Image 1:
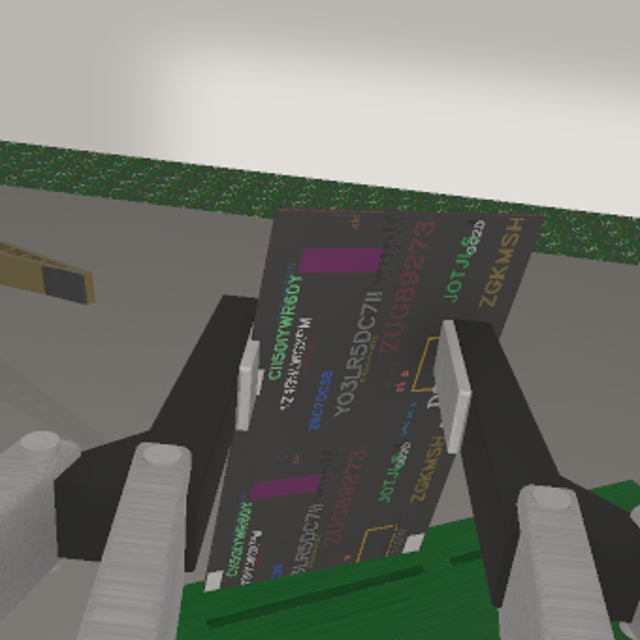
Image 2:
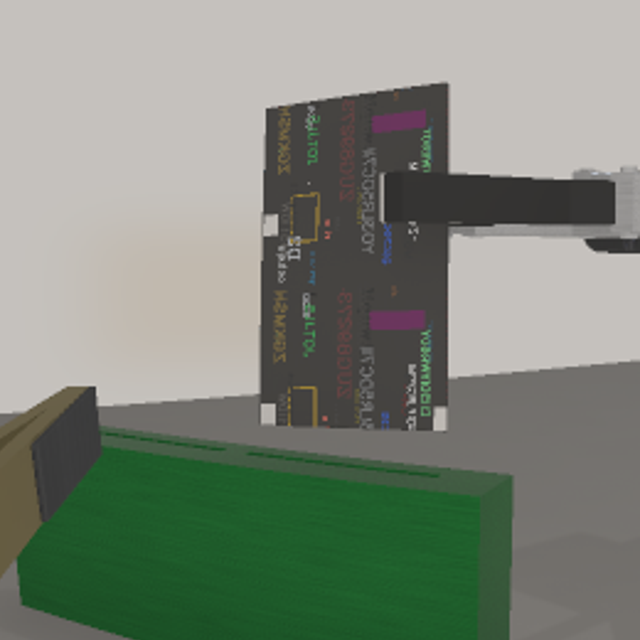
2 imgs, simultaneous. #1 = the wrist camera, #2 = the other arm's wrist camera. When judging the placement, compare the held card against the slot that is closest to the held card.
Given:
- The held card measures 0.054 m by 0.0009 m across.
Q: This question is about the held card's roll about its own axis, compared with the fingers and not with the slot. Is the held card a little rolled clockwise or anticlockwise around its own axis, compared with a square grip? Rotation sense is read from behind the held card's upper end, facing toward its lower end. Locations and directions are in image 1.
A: Anticlockwise
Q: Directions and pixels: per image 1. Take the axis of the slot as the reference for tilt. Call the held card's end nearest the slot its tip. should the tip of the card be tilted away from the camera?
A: no
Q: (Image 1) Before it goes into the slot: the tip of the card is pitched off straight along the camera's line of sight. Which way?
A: Away from the lens
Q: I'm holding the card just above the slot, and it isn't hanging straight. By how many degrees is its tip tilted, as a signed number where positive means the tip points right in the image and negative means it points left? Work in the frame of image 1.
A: -7°
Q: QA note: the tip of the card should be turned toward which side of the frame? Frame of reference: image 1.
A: Right
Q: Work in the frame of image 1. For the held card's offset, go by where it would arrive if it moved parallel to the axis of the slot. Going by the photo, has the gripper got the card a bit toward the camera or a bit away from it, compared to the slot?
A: A bit toward the camera, 2.4 mm.
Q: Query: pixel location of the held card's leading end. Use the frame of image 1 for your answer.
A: [318, 568]
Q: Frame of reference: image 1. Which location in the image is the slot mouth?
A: [322, 594]
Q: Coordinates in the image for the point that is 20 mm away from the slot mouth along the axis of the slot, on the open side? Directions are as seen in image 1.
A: [331, 524]
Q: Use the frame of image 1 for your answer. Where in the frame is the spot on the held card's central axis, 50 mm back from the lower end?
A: [371, 385]
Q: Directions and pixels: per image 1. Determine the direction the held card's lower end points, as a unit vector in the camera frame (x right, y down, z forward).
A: [-0.19, 0.84, 0.51]
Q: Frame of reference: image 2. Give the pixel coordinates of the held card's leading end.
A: [348, 428]
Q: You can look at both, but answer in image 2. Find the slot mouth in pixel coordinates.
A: [337, 464]
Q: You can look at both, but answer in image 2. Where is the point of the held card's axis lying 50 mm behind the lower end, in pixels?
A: [350, 231]
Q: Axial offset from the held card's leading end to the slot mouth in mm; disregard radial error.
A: 9.3 mm
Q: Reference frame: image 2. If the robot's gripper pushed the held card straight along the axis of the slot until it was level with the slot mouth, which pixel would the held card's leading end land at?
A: [349, 464]
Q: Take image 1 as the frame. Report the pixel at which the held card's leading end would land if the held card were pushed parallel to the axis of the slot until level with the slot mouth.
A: [314, 600]
